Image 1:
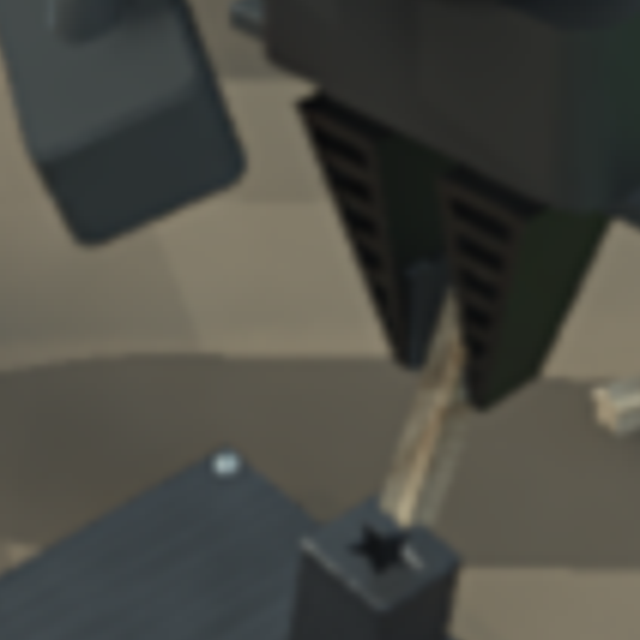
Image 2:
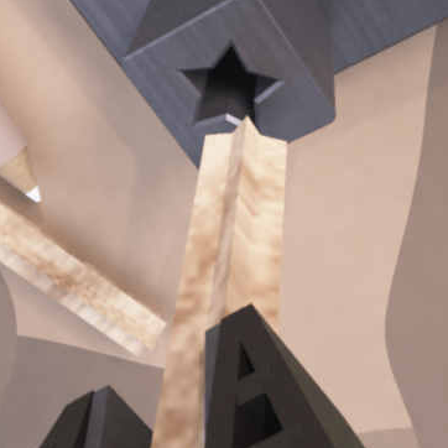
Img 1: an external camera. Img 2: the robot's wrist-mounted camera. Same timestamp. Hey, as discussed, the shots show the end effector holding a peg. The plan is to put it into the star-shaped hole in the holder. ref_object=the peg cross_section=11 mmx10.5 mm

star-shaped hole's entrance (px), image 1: (382, 548)
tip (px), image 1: (407, 510)
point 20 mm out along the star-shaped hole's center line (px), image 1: (395, 472)
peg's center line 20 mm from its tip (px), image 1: (432, 434)
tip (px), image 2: (245, 148)
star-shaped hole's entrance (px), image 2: (228, 91)
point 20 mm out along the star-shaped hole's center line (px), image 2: (212, 173)
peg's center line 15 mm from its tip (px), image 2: (236, 229)
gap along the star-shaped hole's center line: 0.69 cm
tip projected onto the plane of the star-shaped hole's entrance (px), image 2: (249, 122)
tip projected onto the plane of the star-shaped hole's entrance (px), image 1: (403, 535)
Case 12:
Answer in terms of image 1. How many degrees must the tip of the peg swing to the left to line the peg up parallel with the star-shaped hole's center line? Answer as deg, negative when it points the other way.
-7
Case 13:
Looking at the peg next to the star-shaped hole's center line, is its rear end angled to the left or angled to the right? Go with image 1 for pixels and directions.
right
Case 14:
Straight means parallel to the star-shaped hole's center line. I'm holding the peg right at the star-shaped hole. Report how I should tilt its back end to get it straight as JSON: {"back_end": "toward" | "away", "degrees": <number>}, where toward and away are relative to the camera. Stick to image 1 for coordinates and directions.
{"back_end": "toward", "degrees": 3}
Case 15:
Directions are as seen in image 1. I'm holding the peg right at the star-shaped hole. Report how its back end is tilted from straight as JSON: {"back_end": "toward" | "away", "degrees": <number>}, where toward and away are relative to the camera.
{"back_end": "away", "degrees": 3}
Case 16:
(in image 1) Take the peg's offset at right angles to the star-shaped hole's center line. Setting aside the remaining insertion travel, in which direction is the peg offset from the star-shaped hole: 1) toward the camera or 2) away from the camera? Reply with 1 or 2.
2
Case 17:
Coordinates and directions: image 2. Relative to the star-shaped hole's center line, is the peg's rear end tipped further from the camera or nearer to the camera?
further
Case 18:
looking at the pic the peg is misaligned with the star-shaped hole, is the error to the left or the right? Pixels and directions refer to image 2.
to the right
